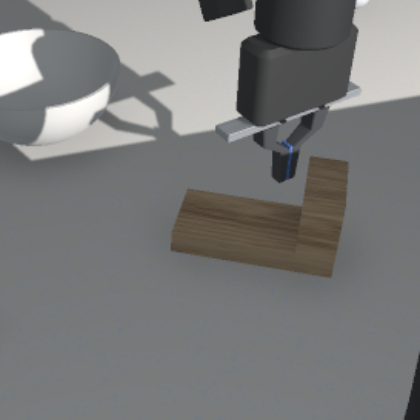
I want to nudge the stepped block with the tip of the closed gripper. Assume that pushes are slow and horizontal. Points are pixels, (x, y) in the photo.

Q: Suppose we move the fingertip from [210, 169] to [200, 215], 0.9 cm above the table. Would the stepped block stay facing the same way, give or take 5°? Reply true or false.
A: false
